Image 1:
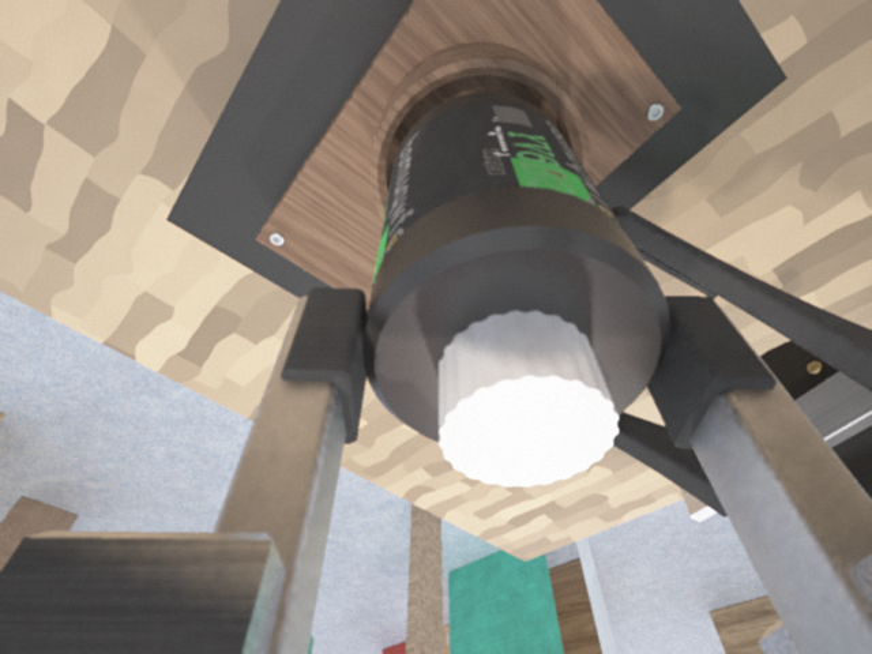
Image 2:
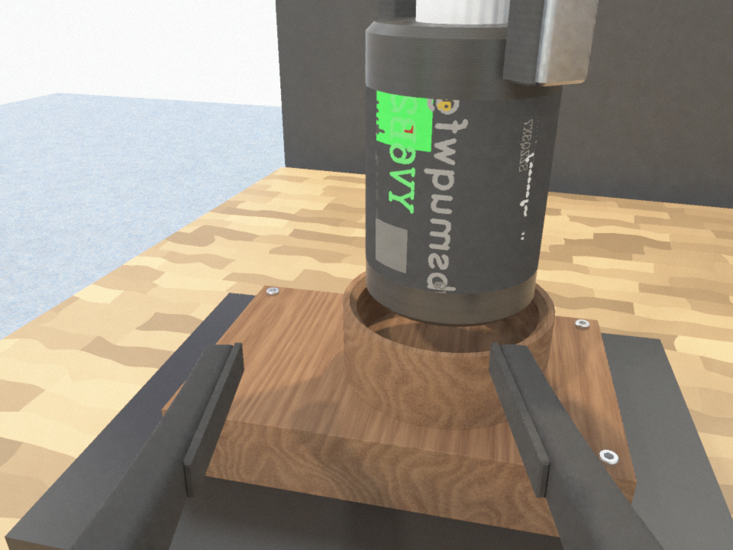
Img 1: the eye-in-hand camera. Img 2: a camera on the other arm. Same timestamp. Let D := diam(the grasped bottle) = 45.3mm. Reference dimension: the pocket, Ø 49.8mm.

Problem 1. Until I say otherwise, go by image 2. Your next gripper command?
It's lined up and straight, so push it straight in.
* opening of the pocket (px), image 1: (479, 181)
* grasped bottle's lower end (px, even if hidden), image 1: (479, 185)
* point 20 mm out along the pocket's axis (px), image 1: (486, 216)
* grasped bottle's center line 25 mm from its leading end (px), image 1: (488, 232)
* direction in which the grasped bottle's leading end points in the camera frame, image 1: [-0.01, -0.64, 0.77]
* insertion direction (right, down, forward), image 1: [-0.01, -0.64, 0.77]
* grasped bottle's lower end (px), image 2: (448, 288)
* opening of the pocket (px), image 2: (447, 298)
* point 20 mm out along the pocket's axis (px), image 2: (451, 231)
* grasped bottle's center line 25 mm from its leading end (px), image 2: (454, 200)
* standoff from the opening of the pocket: 3 mm
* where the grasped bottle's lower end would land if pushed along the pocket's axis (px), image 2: (447, 298)
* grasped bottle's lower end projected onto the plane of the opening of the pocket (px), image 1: (478, 180)
